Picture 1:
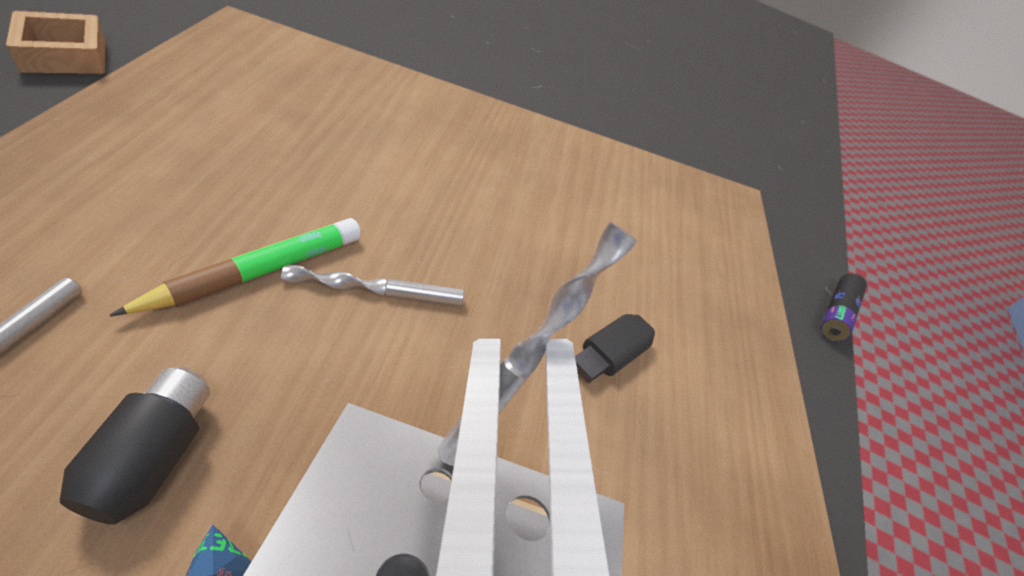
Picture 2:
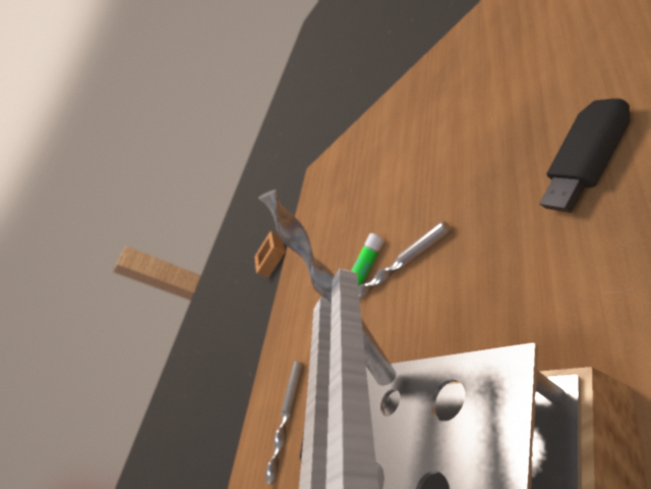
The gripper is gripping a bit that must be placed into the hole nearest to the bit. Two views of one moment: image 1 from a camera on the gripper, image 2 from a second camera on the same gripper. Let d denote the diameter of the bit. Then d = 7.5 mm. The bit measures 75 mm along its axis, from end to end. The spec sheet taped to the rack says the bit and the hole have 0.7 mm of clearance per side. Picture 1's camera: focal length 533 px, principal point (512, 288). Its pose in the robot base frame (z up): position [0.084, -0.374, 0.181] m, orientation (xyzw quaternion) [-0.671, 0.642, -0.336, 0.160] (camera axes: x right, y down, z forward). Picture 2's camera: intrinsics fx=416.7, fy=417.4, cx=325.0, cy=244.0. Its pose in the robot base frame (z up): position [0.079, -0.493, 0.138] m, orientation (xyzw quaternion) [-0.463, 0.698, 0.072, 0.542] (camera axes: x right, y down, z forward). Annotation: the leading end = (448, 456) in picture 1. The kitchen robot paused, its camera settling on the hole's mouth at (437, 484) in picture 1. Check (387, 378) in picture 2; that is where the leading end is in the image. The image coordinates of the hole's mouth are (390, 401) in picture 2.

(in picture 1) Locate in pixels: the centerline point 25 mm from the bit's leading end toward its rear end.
(499, 390)

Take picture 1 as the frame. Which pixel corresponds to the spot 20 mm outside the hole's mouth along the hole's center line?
(454, 439)

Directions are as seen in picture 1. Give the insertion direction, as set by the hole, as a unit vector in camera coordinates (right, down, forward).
[-0.28, 0.75, 0.60]

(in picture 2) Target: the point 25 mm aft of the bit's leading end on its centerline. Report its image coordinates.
(352, 325)

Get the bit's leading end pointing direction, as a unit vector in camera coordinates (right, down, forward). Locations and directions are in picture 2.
[0.50, 0.80, 0.34]

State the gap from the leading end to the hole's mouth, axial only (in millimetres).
3.5

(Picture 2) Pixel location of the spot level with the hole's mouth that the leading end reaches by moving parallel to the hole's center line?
(394, 382)

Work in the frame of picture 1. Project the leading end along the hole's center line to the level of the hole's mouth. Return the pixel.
(445, 463)

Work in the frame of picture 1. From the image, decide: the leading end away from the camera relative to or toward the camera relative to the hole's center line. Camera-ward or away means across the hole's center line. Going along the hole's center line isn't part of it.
away

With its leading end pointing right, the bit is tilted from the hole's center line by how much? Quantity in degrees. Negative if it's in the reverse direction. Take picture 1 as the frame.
-15

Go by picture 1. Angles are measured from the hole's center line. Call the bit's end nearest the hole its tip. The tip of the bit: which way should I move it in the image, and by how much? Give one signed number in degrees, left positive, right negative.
-15°

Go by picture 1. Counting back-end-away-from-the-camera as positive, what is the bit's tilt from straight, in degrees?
17 degrees
